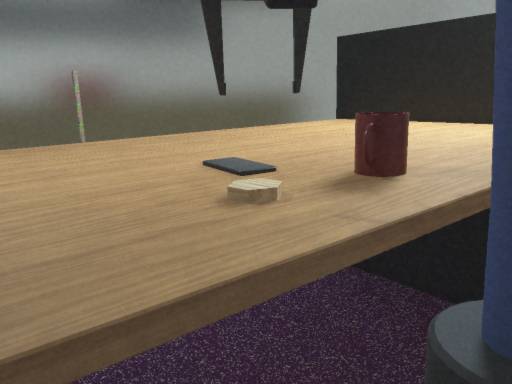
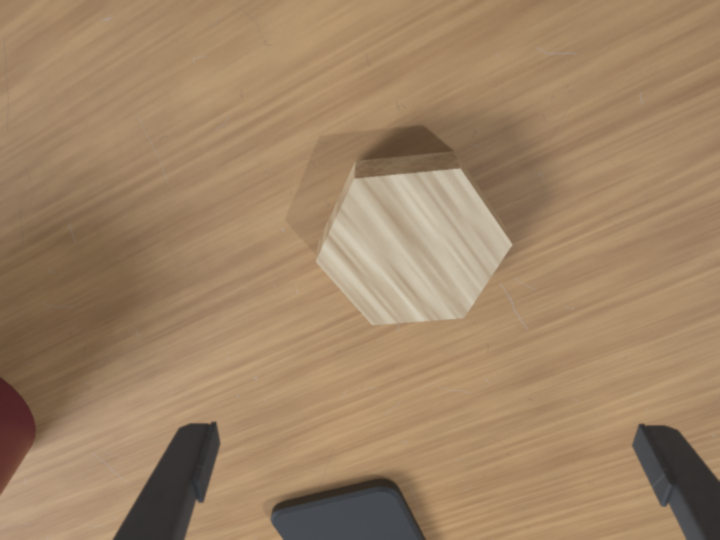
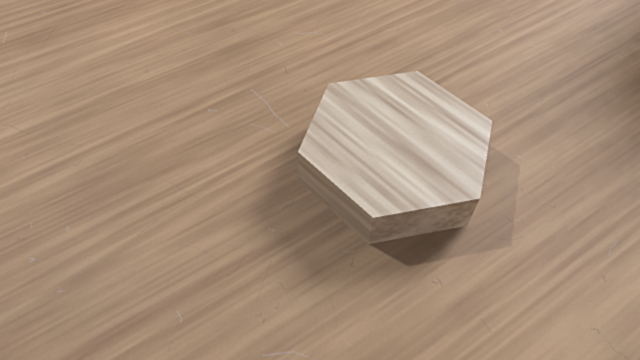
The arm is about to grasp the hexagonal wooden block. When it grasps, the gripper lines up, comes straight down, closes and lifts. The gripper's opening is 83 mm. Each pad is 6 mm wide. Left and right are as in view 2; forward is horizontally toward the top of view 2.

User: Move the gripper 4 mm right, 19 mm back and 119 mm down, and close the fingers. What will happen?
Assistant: It's held firmly, and lifts cleanly.

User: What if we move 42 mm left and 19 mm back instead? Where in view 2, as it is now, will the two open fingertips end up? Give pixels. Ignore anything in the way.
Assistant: (40, 490) and (419, 493)

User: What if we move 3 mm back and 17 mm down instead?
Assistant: (237, 387) and (603, 388)

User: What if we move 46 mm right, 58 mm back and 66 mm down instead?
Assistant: (414, 408) and (655, 409)

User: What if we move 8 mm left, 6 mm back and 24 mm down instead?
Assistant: (210, 373) and (555, 373)

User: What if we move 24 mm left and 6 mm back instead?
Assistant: (109, 451) and (510, 454)

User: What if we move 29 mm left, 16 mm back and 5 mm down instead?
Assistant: (103, 465) and (477, 467)
